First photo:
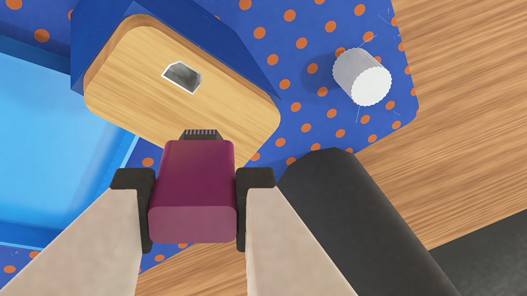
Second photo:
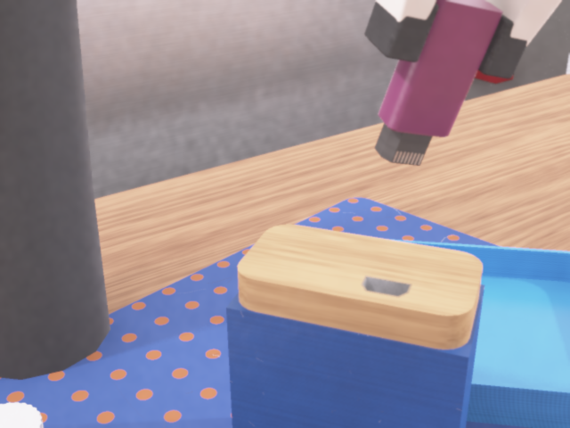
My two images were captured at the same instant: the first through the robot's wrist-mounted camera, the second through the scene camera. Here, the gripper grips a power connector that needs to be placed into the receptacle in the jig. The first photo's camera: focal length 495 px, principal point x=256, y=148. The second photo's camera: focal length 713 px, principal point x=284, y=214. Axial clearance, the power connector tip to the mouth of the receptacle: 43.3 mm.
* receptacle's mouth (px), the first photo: x=184, y=76
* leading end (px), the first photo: x=201, y=140
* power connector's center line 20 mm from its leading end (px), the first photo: x=198, y=169
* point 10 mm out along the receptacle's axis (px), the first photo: x=188, y=88
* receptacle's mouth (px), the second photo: x=385, y=287
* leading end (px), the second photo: x=399, y=157
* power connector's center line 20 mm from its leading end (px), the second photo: x=425, y=95
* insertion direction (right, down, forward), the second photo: [0.01, 0.90, 0.44]
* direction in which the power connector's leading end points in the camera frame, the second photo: [-0.27, 0.82, 0.50]
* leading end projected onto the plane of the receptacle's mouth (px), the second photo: x=391, y=284
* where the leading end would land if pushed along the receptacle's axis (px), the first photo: x=178, y=78
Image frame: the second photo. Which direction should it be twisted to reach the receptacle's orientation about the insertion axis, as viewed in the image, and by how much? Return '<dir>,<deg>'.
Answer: clockwise,38
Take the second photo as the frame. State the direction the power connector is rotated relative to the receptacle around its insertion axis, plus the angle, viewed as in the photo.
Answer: counterclockwise, 38°
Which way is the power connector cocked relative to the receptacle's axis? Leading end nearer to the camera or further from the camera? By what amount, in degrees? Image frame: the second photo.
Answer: 3 deg further
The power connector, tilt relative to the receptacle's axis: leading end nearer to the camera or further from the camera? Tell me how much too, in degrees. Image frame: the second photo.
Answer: 3 deg further
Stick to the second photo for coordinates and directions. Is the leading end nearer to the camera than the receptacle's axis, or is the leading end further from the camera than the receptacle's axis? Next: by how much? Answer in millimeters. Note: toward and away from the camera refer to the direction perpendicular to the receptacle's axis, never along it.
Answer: 1.6 mm further
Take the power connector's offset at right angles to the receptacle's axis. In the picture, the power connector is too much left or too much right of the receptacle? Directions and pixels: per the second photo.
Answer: Too much right
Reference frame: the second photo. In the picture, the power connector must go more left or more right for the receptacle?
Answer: More left
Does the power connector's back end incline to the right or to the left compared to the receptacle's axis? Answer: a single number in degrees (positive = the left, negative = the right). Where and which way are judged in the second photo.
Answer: -17
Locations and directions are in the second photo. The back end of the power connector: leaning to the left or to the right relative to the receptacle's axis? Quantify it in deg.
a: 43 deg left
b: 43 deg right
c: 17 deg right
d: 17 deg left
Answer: c
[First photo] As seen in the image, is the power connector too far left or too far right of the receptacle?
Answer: Too far left
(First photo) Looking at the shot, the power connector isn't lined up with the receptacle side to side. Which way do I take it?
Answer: Right
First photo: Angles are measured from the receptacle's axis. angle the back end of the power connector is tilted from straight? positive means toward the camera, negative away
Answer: +14°
